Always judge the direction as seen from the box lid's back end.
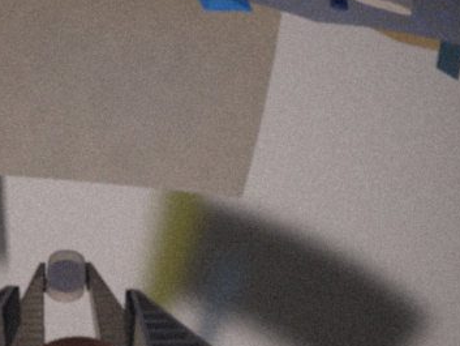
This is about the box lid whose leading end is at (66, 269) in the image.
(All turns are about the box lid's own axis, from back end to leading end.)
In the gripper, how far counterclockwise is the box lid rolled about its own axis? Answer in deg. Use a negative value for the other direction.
6

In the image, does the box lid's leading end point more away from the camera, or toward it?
toward

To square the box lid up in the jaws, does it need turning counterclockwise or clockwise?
clockwise
